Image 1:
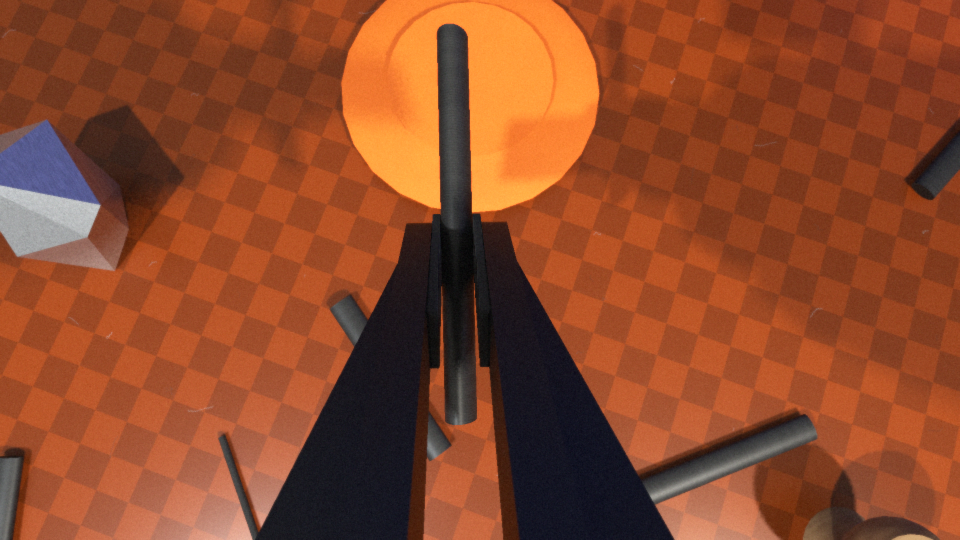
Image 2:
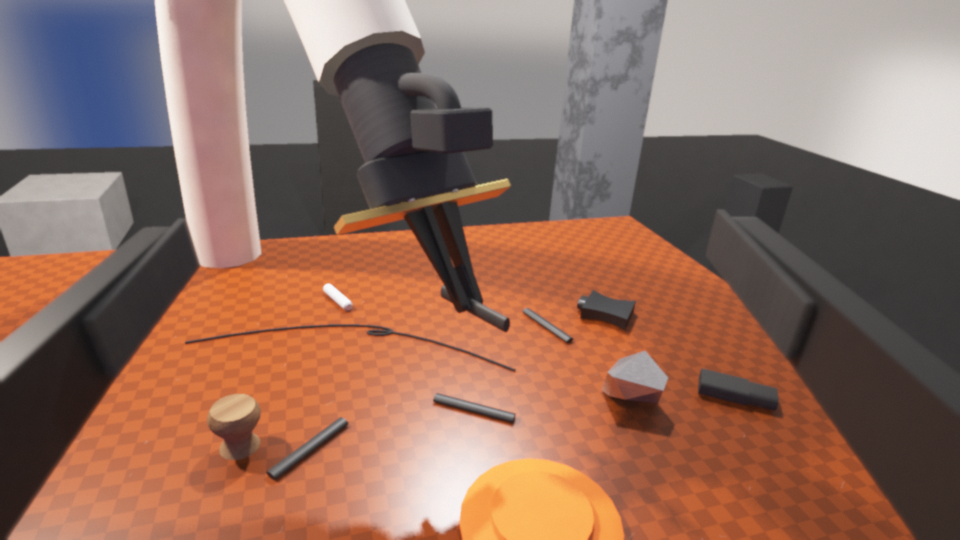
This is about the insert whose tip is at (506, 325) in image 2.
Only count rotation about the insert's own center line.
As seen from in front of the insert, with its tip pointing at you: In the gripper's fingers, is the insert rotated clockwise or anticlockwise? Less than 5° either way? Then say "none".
clockwise
